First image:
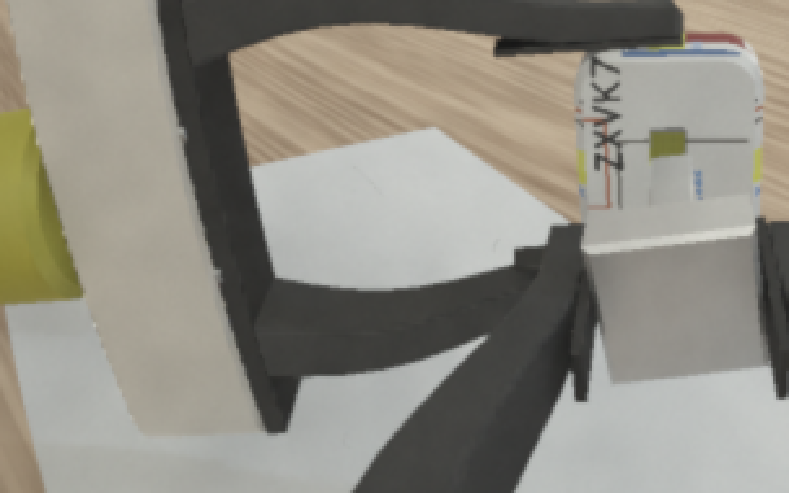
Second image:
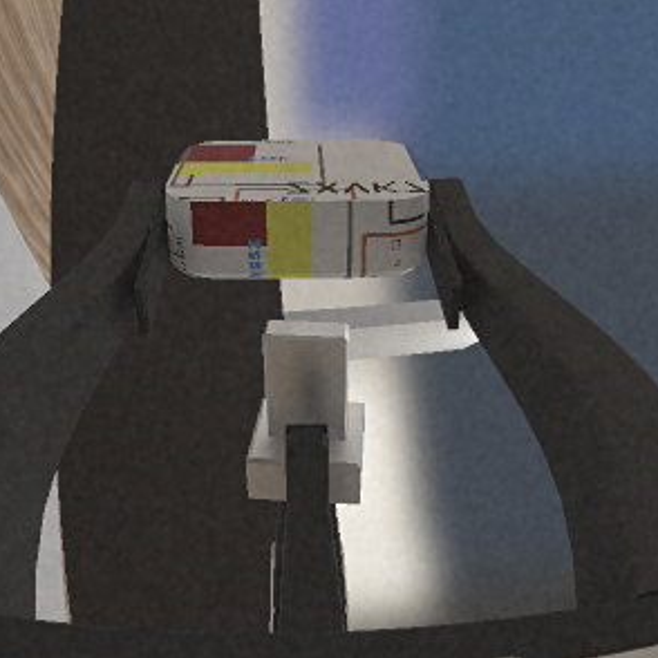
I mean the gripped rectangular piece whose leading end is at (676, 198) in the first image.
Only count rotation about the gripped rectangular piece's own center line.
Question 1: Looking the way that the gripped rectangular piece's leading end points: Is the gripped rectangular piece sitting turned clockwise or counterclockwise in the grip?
Counterclockwise
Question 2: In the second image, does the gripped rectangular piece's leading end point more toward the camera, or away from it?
Toward
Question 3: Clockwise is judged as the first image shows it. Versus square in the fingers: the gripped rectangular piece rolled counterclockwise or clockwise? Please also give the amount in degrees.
6.8° counterclockwise
